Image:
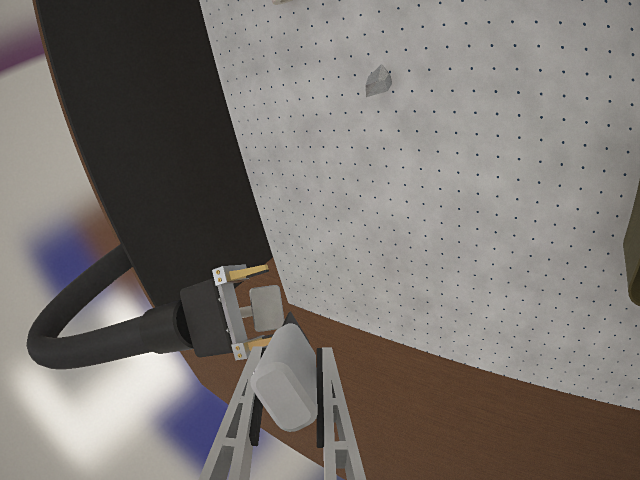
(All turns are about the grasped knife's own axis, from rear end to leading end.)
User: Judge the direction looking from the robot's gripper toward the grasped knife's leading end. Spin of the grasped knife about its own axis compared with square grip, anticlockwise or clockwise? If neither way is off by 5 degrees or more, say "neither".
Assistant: Anticlockwise
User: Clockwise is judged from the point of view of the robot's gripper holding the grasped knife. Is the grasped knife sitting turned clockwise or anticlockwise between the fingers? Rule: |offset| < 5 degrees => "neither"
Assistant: Anticlockwise
